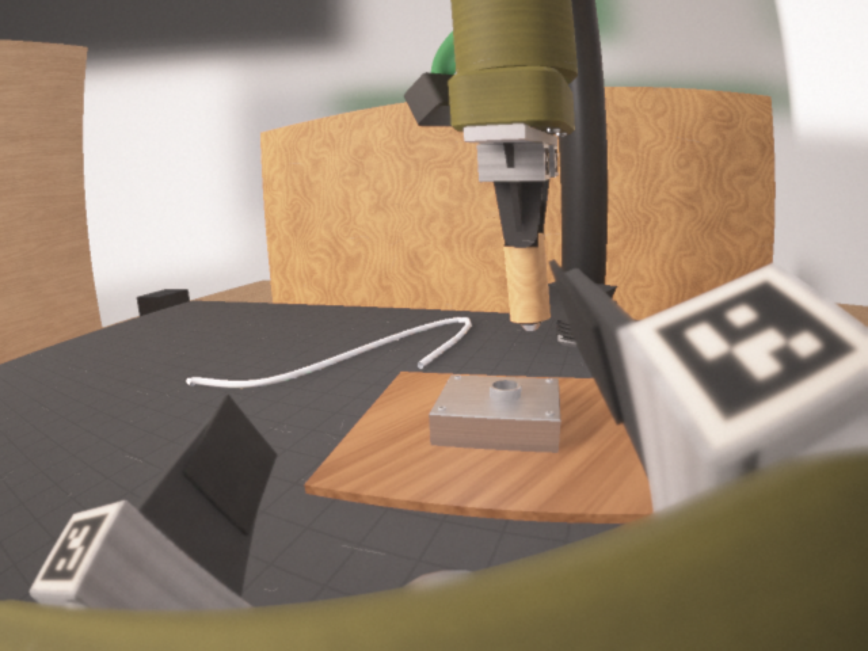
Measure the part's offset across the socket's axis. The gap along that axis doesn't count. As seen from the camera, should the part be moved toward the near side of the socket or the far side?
near

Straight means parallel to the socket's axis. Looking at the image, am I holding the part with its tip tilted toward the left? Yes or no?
No

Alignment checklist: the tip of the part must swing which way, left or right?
left

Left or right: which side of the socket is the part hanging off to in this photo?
right
